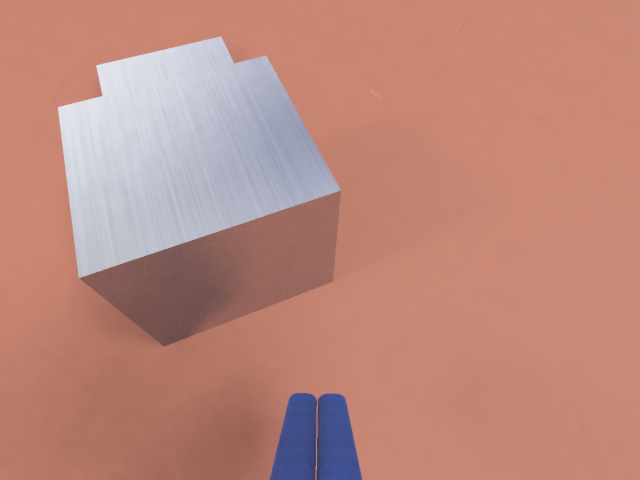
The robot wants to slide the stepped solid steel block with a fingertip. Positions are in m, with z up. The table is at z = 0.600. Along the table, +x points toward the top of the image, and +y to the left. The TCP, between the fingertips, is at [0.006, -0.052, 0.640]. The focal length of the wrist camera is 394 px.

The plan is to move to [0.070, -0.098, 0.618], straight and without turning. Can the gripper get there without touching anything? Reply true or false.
true

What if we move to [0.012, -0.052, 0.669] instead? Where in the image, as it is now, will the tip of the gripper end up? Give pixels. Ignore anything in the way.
[317, 354]
